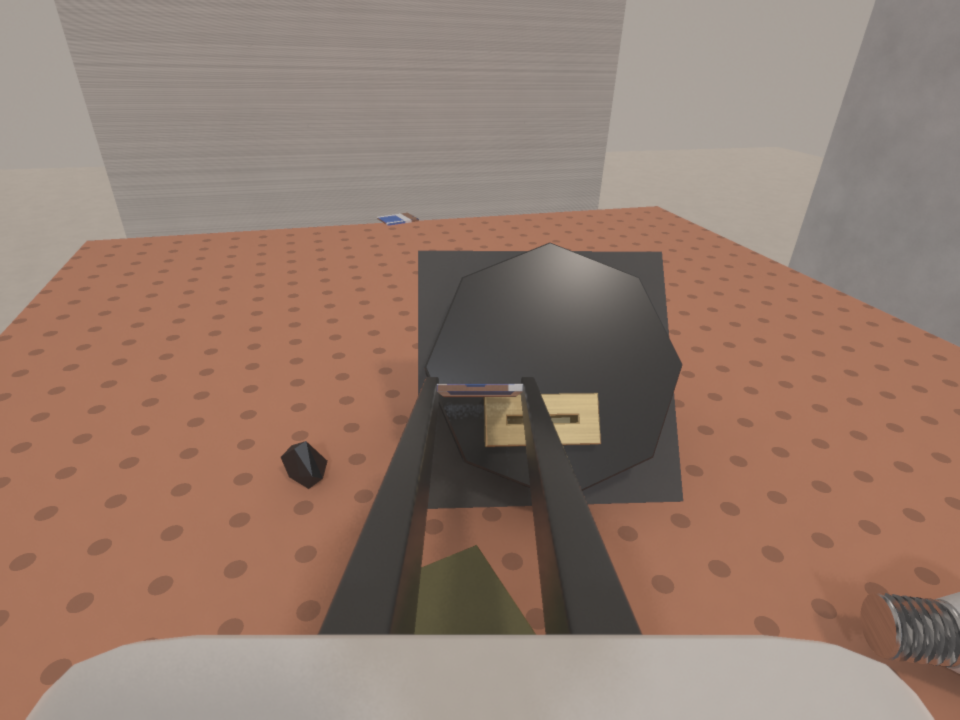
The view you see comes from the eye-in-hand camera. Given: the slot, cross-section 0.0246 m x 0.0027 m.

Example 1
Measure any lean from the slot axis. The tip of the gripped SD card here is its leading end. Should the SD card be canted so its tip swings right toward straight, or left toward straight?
Left
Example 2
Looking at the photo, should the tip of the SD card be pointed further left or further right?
It should be pointed further left.
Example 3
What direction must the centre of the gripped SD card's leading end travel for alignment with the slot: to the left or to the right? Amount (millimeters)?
right, 22 mm
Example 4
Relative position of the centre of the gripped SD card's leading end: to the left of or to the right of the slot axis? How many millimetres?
left, 22 mm
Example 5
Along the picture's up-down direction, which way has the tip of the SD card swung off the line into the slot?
Upward
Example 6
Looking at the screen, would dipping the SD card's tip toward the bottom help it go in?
Yes
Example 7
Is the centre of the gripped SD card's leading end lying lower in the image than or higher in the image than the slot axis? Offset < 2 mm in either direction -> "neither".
higher
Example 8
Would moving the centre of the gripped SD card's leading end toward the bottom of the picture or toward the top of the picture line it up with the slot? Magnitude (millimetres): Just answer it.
down, 8 mm
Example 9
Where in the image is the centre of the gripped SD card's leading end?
[480, 393]
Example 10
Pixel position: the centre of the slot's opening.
[543, 419]
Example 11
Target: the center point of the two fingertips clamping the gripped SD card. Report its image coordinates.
[480, 386]
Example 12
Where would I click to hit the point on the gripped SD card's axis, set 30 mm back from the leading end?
[480, 388]
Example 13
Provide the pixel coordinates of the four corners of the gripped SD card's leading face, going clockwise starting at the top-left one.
[444, 390], [515, 390], [515, 397], [444, 397]
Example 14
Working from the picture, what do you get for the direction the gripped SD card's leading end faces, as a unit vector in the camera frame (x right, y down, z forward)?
[0.00, 0.11, 0.99]
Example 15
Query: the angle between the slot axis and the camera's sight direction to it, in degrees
11°
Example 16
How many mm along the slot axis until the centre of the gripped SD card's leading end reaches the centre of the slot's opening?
Hard to tell when looking along the axis: probably 0 to 13 mm. A side view would settle it.
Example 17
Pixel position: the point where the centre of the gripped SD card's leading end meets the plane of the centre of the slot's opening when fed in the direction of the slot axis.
[479, 395]
